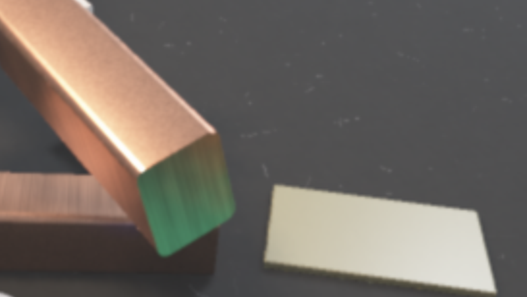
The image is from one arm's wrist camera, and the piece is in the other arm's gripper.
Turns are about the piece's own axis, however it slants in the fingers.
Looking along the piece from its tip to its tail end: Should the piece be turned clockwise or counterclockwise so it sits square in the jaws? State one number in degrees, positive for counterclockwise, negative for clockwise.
-22
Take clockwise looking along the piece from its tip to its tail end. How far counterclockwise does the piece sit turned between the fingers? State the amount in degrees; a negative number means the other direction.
22
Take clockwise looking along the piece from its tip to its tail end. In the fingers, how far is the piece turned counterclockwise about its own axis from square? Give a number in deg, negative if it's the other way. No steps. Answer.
22
